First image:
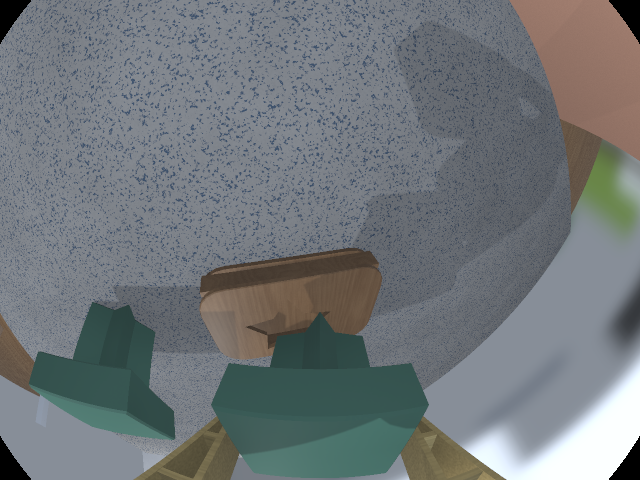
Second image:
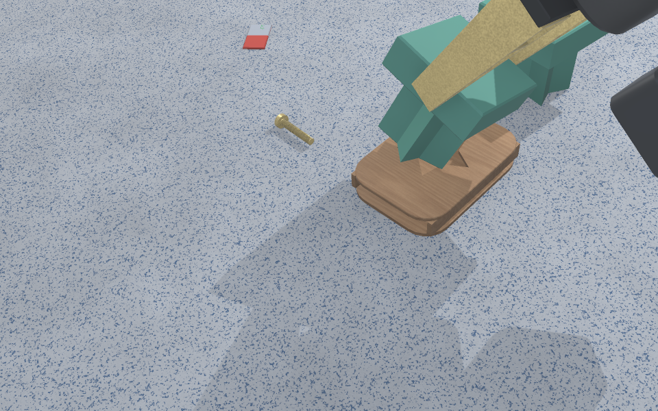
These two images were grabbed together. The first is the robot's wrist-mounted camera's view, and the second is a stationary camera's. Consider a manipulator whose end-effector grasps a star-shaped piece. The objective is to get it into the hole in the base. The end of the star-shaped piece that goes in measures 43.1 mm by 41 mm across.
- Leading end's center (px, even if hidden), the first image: (319, 345)
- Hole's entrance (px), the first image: (289, 327)
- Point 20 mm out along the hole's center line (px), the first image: (299, 361)
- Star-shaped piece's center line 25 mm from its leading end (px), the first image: (319, 381)
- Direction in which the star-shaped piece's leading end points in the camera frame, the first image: [0.00, -0.27, 0.96]
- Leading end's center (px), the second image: (412, 142)
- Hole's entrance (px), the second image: (436, 149)
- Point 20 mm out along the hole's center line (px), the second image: (438, 123)
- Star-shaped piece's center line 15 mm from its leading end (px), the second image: (425, 124)
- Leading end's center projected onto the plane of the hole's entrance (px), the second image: (412, 156)
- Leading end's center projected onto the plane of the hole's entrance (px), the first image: (314, 329)
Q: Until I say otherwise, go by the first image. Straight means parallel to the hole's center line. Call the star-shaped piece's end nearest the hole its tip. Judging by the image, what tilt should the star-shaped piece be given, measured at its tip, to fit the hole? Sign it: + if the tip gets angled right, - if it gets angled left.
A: -14°
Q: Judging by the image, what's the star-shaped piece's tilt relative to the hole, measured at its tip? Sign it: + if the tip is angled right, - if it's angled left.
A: 14°
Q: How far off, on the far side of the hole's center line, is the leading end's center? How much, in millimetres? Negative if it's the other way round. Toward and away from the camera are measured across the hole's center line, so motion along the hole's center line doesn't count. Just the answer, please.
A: 8.8
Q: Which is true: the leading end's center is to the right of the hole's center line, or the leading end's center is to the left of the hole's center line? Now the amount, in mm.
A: 12.2 mm right
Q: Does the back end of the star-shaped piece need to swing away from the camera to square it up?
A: Yes
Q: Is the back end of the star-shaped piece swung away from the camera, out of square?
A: No
